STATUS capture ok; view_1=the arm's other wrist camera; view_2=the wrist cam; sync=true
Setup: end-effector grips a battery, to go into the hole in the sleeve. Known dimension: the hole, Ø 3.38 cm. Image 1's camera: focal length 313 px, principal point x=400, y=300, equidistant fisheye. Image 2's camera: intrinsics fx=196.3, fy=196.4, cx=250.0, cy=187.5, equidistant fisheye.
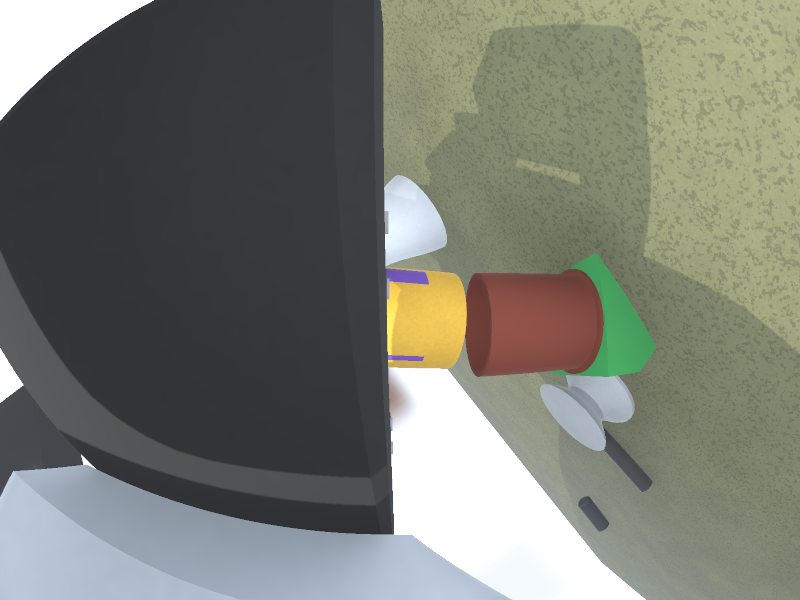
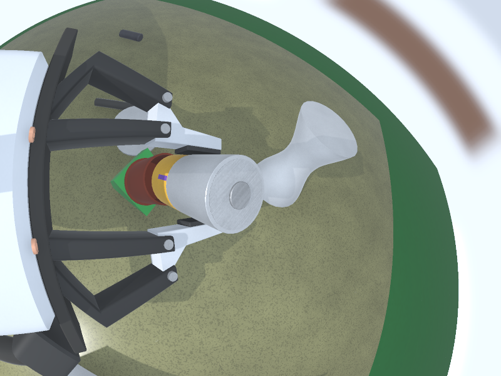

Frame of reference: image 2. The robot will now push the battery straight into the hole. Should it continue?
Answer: Not yet. Tilt the battery's back end 8.0 degrees up in the image and 5.7 degrees away from the camera, pivoting on its leading end. Shift the battery 1.4 mm up in the image and 0.8 mm towards the camera. Then push it straight in.
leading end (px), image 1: x=449, y=320
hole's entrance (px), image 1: x=476, y=324
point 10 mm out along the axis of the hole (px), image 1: x=448, y=325
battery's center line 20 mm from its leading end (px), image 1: x=392, y=317
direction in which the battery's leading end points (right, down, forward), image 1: [0.98, 0.07, 0.17]
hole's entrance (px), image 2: x=167, y=179
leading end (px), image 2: x=174, y=180
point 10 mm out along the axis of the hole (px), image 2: x=174, y=178
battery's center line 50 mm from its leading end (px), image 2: x=222, y=191
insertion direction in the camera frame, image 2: [-0.79, 0.02, 0.61]
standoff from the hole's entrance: 9.6 mm
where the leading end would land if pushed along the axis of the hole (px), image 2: x=168, y=180
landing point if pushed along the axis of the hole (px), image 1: x=476, y=320
